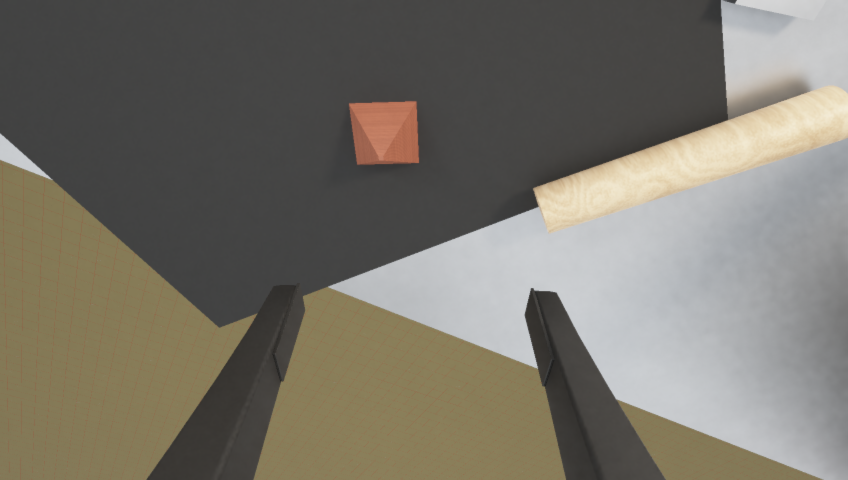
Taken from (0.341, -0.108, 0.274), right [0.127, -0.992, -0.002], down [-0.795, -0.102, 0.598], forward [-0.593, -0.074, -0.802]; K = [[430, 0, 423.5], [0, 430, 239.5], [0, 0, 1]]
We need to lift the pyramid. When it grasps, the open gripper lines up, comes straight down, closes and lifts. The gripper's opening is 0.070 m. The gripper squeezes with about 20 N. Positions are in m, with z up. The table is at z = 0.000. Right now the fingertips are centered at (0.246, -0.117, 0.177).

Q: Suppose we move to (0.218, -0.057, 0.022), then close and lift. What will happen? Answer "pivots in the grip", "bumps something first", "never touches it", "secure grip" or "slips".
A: bumps something first
